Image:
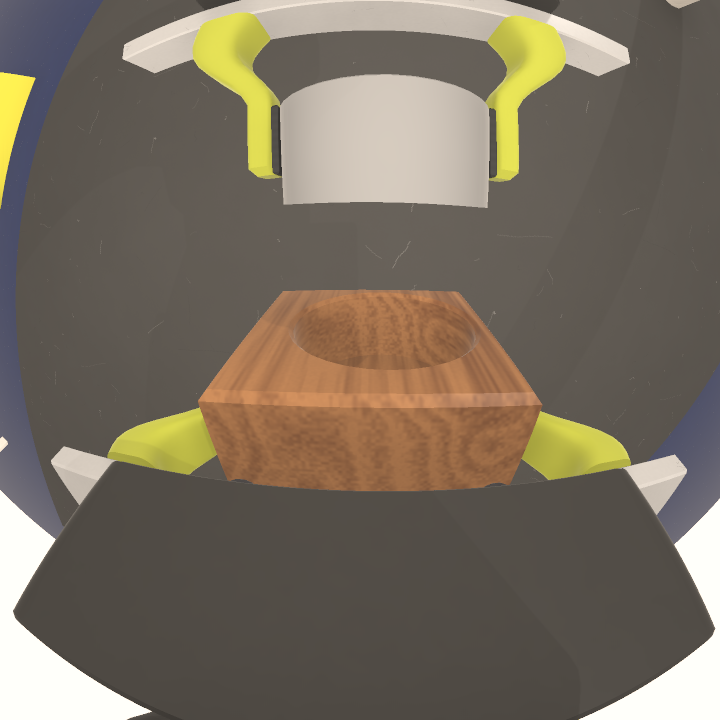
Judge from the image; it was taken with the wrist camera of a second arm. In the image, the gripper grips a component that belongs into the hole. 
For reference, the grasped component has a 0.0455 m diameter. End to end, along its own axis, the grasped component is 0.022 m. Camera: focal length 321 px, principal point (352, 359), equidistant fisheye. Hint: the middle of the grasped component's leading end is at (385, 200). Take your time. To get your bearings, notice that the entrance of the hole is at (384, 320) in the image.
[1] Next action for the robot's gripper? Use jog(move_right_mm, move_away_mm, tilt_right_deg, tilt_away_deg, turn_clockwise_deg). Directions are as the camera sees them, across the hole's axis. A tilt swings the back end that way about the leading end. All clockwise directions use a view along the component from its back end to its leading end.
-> jog(0.2, 0.1, 0, 0, 0)
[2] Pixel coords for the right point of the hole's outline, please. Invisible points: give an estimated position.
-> (473, 323)
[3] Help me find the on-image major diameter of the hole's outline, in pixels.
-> 183
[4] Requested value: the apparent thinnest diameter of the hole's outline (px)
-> 73
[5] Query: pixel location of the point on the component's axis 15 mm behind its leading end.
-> (384, 137)
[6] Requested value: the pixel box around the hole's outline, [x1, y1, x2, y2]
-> [293, 293, 475, 366]
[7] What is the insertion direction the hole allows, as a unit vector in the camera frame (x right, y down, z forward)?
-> [0.02, 0.87, 0.49]
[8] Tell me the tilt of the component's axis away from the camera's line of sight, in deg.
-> 89
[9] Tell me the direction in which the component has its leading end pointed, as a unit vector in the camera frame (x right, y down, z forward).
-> [0.02, 0.87, 0.49]
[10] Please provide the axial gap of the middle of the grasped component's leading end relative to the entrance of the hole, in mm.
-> 30
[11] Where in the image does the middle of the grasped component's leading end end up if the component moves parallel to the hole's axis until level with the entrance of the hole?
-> (384, 320)
